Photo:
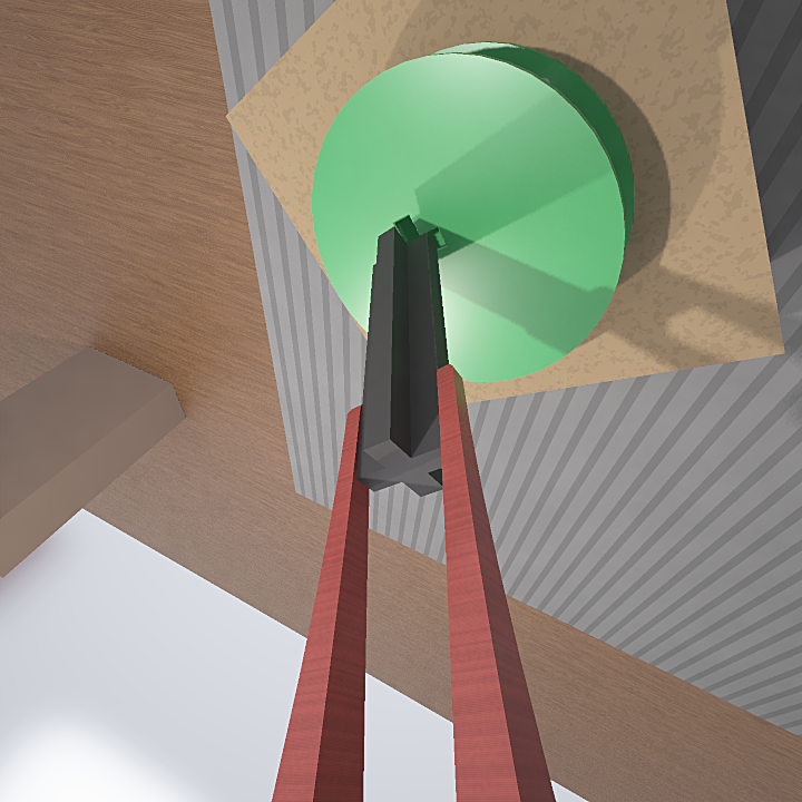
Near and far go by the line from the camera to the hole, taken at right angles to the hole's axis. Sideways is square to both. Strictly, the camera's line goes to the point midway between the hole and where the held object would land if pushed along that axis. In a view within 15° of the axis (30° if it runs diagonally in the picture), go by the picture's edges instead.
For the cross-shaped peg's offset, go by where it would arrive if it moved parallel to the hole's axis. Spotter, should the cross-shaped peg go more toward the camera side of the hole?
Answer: No
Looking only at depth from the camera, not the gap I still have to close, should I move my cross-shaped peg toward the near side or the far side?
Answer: Toward the far side.
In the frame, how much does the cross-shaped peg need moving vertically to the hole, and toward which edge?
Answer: 0.9 mm, toward the bottom edge
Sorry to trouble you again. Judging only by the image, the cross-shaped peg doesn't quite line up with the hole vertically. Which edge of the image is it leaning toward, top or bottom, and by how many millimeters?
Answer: Top, 0.9 mm
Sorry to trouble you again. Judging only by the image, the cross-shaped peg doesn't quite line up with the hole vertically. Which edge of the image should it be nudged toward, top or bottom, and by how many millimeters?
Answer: Bottom, 0.9 mm
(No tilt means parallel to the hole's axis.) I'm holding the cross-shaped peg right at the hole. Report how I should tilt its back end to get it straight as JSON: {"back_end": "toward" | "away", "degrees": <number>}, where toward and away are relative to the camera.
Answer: {"back_end": "away", "degrees": 14}
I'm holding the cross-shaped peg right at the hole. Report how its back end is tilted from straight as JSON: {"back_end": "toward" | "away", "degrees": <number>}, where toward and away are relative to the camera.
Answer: {"back_end": "toward", "degrees": 14}
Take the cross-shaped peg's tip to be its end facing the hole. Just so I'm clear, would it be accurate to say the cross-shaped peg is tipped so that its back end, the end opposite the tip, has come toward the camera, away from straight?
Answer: Yes
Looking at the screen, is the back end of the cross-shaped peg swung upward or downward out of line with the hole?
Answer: downward
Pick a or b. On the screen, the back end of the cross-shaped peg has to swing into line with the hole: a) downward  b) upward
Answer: b
